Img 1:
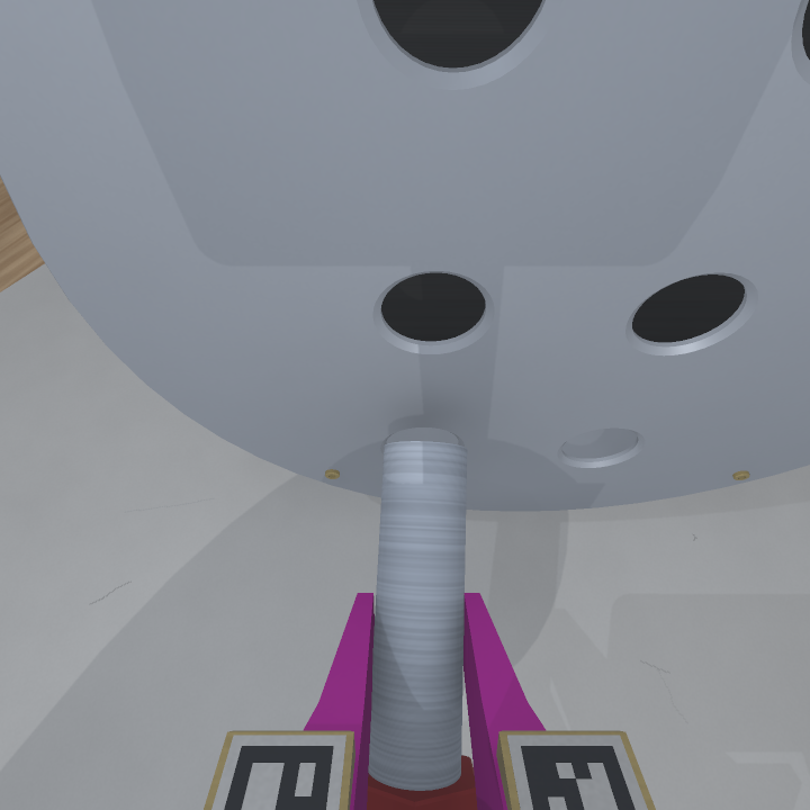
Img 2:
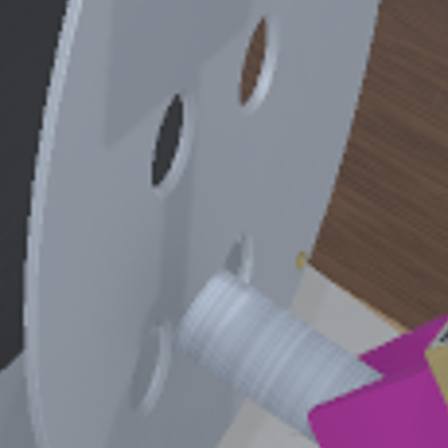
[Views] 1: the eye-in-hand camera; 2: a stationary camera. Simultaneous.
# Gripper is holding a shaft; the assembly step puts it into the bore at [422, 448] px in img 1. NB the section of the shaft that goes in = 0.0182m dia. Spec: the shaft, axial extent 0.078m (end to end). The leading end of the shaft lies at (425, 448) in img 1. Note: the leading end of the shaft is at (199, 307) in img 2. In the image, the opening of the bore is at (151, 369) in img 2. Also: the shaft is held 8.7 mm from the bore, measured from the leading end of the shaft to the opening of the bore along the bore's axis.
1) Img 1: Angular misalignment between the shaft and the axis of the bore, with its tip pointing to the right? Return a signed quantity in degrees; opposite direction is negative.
4
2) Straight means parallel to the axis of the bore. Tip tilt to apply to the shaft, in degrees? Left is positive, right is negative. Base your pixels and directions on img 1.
+4°
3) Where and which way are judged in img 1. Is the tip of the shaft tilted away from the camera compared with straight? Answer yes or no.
no
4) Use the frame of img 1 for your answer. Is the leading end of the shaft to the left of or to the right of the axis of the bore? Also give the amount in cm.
Right, 0.07 cm
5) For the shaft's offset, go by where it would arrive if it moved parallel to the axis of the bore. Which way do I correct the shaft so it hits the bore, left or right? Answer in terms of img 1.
left
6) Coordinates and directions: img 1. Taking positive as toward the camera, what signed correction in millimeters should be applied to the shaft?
-16.4 mm
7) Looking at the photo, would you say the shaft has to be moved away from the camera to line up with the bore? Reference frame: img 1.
Yes
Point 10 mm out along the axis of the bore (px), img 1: (423, 484)
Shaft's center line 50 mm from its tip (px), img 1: (416, 697)
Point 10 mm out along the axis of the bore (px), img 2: (197, 382)
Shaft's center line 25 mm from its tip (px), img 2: (303, 379)
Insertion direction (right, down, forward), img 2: [-0.91, -0.27, 0.32]
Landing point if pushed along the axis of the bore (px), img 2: (158, 296)
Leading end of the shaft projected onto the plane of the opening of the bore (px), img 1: (424, 414)
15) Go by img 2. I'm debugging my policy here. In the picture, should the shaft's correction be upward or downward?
Downward
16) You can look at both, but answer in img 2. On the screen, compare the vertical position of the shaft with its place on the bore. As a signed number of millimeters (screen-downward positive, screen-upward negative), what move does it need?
+14.2 mm
